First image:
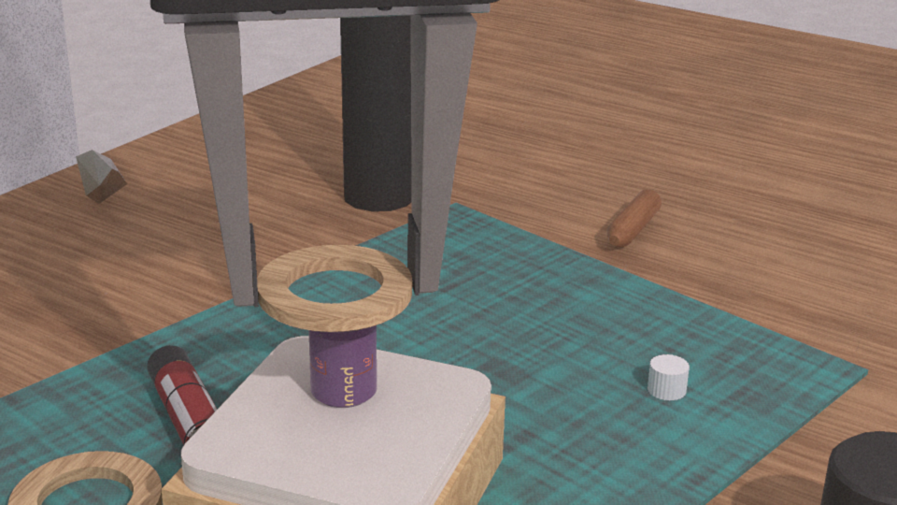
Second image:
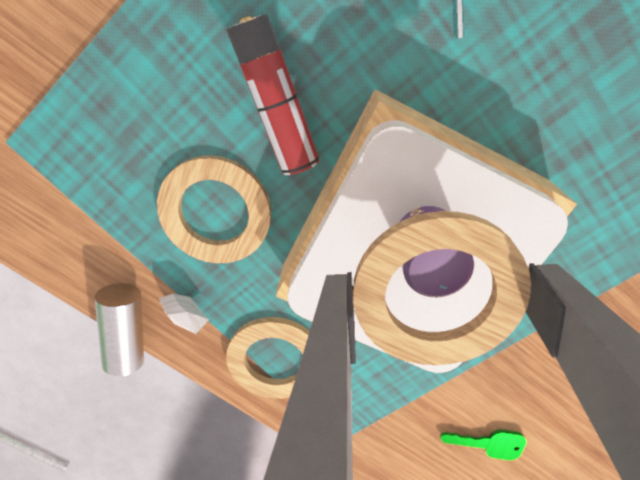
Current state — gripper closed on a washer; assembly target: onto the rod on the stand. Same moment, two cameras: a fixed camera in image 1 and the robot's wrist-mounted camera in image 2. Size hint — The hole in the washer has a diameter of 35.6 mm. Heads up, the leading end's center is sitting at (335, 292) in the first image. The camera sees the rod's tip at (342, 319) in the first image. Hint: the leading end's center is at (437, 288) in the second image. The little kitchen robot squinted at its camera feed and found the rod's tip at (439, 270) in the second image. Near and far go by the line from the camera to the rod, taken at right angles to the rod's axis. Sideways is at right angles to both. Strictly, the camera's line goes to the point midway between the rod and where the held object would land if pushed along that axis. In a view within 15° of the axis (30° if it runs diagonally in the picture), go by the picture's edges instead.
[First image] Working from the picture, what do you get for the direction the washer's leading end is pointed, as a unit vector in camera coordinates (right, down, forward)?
[-0.02, 0.89, 0.45]
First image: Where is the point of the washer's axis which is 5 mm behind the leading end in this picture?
(334, 280)
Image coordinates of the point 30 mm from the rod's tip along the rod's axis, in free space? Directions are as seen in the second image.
(457, 321)
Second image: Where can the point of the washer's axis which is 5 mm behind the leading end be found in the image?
(440, 296)
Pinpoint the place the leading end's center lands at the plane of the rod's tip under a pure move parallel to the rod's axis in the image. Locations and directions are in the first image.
(335, 319)
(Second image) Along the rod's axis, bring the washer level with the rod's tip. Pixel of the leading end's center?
(432, 271)
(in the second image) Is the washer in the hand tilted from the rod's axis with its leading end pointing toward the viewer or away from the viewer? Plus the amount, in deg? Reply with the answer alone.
0°
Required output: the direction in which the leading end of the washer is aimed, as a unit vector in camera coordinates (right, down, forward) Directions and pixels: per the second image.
[0.05, -0.45, 0.89]
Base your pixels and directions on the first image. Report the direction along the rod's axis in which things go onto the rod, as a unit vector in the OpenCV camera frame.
[-0.02, 0.89, 0.45]
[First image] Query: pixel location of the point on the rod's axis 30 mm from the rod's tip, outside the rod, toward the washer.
(341, 246)
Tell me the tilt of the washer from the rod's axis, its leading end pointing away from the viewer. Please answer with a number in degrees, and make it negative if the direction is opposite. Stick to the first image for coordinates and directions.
0
